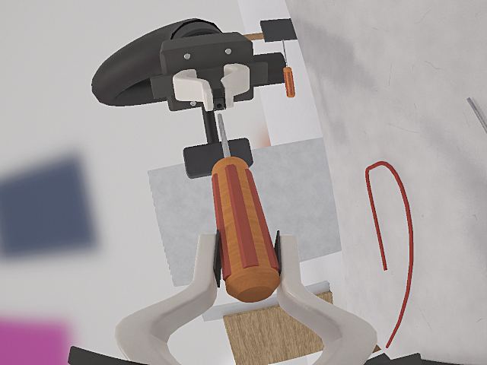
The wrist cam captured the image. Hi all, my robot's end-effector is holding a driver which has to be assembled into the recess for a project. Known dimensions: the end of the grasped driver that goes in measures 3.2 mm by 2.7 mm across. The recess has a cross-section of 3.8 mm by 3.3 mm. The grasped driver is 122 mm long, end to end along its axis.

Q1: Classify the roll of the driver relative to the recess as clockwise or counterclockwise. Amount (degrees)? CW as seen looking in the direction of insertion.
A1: Hard to tell from this view: somewhere between 20° clockwise and 36° counterclockwise. I'd look again from closer, or from another side.
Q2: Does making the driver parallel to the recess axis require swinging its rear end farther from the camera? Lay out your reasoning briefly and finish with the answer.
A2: If it were straight, the driver would be seen about 27° from end-on
It's seen about 25° from end-on
Its rear end leans 27 - 25 = 2° closer to the camera, so its leading end points farther from the camera
=> yes
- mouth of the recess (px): (219, 105)
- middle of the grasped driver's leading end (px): (219, 115)
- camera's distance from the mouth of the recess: 18.3 cm
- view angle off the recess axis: 25°
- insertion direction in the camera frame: [-0.17, -0.66, 0.74]
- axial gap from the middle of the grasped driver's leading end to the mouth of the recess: 11.9 mm
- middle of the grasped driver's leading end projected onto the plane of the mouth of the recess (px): (217, 107)
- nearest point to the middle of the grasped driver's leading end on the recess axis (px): (220, 113)
